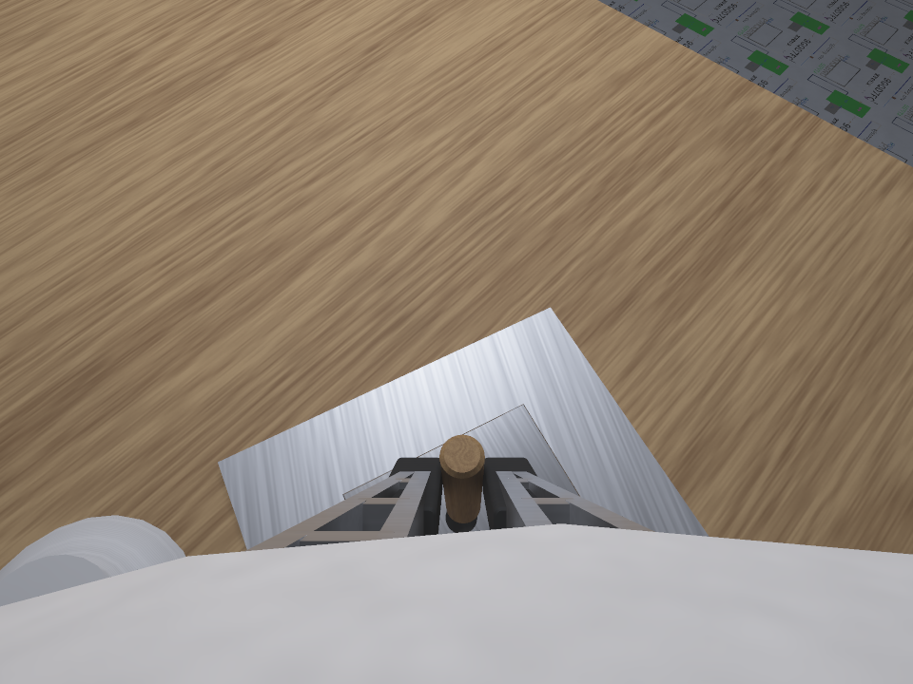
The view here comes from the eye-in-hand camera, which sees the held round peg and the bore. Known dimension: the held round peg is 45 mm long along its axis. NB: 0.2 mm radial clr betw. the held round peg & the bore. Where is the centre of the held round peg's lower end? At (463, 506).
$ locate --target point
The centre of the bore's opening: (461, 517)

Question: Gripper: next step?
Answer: Shift the held round peg 0.2 cm toward the top of the picture. Then guide it straight in.

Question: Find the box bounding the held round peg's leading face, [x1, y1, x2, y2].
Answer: [449, 492, 476, 520]

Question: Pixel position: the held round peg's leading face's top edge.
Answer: (463, 492)

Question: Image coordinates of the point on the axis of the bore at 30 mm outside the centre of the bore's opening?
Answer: (462, 496)

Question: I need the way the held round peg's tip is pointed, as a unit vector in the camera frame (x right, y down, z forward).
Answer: [0.02, 0.49, 0.87]

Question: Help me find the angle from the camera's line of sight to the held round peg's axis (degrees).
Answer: 13°

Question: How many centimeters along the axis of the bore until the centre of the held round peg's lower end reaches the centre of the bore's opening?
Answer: Can't tell exactly when looking along the axis: roughly 1.8 to 3.8 cm. A side view would help.

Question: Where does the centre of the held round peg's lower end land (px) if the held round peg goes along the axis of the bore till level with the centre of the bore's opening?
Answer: (462, 522)
